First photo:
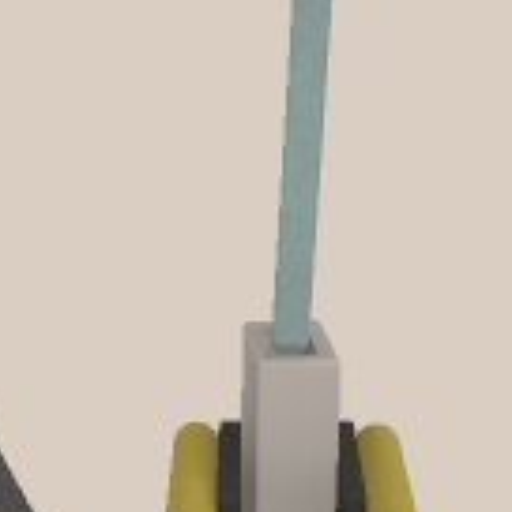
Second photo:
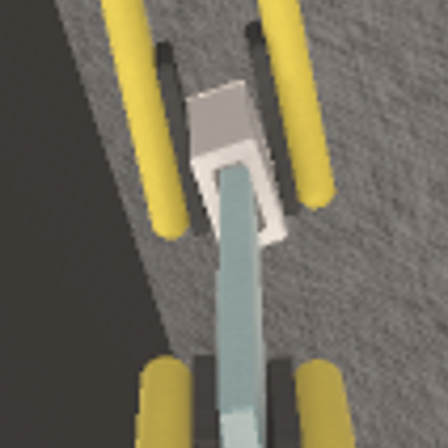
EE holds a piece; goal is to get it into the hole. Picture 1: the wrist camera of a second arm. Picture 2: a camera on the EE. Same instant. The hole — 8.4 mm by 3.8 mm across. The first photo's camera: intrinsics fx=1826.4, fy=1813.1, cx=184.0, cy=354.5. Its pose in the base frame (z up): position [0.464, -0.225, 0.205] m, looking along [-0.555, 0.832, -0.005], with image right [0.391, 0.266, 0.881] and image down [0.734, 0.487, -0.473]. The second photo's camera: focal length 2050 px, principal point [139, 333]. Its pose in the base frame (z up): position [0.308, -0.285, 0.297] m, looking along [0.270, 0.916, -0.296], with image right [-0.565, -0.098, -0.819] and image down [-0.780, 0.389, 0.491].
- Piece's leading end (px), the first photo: [290, 336]
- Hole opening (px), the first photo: [290, 340]
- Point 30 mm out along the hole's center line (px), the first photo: [298, 9]
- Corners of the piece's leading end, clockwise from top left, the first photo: [274, 323], [310, 326], [307, 350], [270, 347]
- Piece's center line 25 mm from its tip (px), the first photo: [308, 62]
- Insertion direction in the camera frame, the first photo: [0.00, 0.94, 0.33]
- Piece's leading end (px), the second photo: [239, 200]
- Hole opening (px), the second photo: [239, 199]
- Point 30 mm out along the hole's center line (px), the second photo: [250, 285]
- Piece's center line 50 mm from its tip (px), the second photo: [242, 383]
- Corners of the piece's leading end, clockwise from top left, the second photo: [219, 168], [249, 164], [259, 232], [229, 236]
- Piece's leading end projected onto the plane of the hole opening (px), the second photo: [239, 199]
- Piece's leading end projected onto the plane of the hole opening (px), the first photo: [290, 340]

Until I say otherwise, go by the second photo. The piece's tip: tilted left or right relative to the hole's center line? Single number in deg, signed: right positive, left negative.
2

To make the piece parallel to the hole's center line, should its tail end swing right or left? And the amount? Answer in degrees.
Right, 2 degrees

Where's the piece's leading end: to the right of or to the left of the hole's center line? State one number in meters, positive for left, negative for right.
0.000

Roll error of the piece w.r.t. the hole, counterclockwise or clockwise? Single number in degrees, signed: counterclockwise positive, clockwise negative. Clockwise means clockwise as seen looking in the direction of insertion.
-10

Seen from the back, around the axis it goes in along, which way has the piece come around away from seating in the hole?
Clockwise

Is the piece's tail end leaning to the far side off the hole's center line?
Yes

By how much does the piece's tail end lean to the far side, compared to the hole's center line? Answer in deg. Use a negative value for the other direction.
2
